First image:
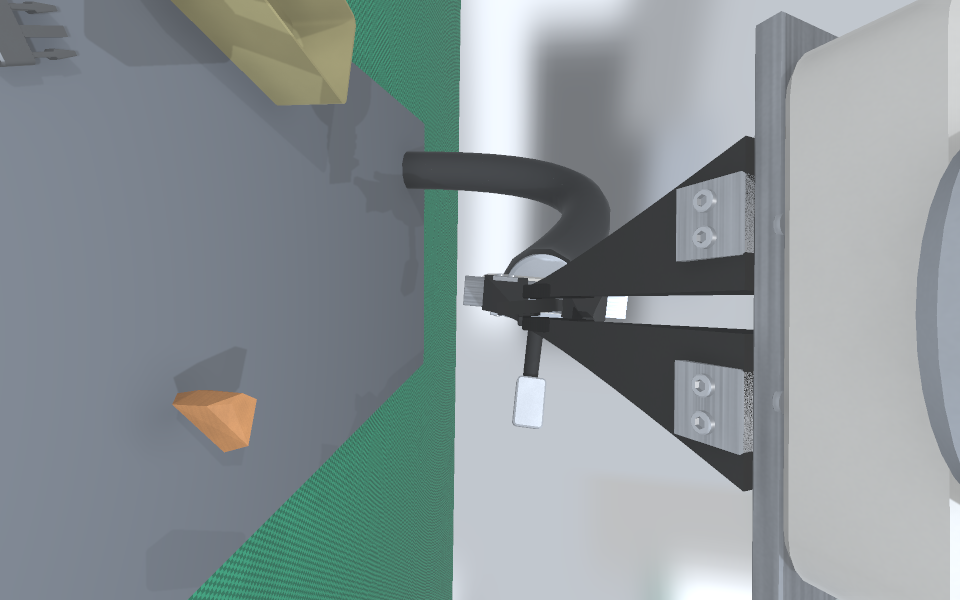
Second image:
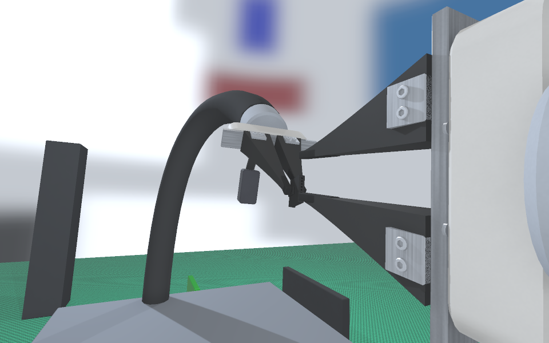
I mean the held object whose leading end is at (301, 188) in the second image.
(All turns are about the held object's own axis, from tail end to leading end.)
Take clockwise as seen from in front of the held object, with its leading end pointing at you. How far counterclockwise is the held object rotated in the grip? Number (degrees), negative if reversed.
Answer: -5
